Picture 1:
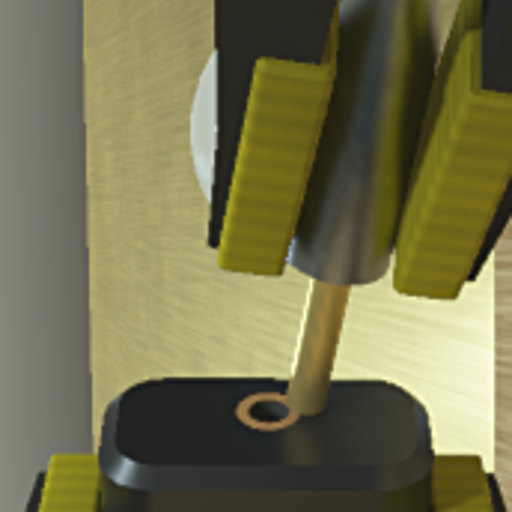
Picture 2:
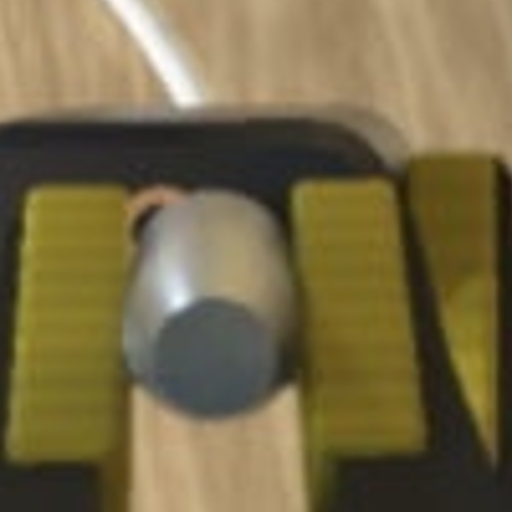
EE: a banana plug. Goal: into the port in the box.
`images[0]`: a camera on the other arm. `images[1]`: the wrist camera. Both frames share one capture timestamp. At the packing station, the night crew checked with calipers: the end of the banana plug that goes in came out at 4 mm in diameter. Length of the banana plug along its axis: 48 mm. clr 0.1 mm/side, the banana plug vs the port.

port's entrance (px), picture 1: (268, 411)
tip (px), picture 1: (304, 406)
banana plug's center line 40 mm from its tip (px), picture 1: (382, 39)
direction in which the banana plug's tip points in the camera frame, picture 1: [-0.15, 0.77, 0.62]
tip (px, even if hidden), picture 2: (211, 230)
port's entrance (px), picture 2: (161, 233)
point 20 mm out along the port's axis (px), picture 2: (108, 264)
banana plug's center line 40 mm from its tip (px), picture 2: (213, 331)
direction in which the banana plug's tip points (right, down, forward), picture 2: [0.00, -0.16, 0.99]
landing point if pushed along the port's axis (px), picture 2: (212, 229)
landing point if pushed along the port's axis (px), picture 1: (304, 410)
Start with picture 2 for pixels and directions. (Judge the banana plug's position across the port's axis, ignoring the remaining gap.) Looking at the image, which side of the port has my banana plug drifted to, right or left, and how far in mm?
Right, 3.6 mm
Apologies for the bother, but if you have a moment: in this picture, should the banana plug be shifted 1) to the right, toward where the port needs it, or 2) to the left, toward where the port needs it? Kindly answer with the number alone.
2
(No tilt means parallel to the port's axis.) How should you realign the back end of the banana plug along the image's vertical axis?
Tilt it up
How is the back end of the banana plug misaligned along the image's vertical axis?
Tilted down
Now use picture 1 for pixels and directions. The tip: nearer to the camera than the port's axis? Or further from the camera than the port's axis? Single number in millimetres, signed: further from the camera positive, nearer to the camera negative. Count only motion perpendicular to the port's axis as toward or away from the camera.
+0.3
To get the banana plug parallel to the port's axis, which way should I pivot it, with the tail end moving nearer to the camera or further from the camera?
further
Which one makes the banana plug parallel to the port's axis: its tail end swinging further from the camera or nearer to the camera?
further
